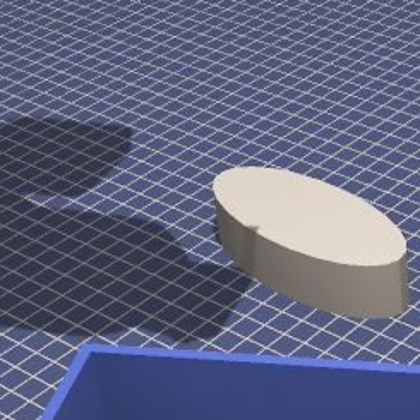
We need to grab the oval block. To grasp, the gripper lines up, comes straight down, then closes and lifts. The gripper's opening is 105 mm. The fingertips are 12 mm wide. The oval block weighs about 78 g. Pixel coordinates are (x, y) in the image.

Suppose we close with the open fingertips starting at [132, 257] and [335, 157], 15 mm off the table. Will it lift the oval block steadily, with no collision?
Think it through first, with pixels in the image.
Way in: clear.
The fingers overlap it by 10 mm from their tips.
Width at the pads: 33 mm
Once gripped, the pads press on it about 20° from head-on.
Weight: about 78 g
Center of mass: [308, 239], 39 mm horizontally from the middle of where it's gripped
The pads can hold that.
Answer: Yes
